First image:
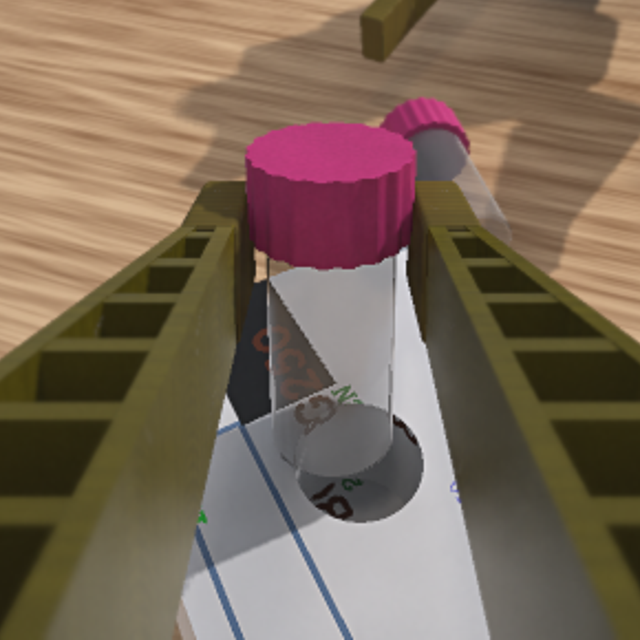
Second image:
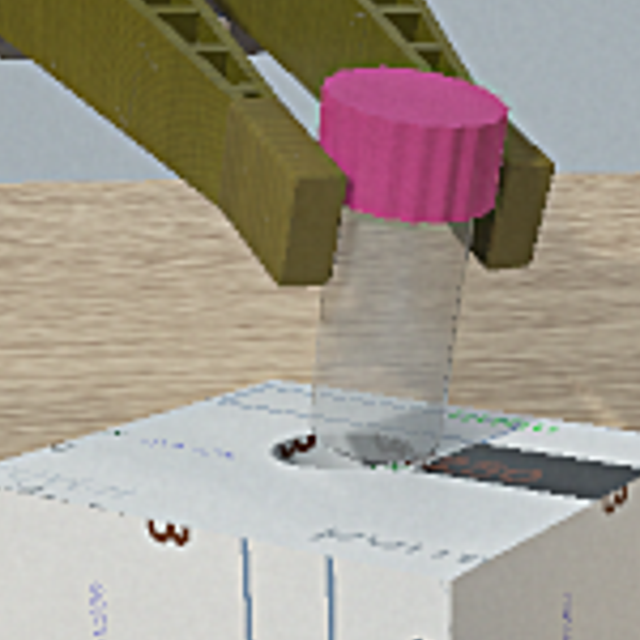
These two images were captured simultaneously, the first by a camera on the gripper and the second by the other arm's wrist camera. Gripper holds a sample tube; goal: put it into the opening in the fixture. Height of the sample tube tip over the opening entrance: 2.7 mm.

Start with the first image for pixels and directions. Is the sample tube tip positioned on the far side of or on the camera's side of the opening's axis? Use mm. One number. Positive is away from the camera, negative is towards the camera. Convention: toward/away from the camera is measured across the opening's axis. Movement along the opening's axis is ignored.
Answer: +3
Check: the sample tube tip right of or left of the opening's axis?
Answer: left
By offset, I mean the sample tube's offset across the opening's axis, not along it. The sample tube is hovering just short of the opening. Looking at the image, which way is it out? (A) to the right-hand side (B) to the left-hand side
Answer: B
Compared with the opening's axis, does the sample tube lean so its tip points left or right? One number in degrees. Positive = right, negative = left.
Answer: +1
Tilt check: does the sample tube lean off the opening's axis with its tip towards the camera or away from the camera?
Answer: towards
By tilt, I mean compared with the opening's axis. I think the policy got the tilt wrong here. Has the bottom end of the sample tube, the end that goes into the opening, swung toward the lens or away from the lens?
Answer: toward
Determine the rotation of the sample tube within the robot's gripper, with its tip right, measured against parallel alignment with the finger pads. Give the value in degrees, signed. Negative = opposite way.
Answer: 0
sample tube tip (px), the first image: (332,436)
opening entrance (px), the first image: (358,459)
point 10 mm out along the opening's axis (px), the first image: (359,423)
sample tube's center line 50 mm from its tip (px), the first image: (330,173)
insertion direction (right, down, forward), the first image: [0.00, 0.84, 0.55]
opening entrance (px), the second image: (342,449)
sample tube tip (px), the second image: (374,433)
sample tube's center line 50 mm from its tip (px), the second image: (413,123)
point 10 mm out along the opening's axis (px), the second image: (340,388)
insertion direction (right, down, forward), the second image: [0.00, 0.94, 0.33]
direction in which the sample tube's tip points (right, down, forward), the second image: [-0.15, 0.83, 0.53]
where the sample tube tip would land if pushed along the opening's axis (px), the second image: (375,449)
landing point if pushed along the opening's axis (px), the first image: (332,445)
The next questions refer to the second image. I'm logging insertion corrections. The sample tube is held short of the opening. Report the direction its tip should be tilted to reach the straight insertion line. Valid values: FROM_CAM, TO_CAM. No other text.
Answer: TO_CAM
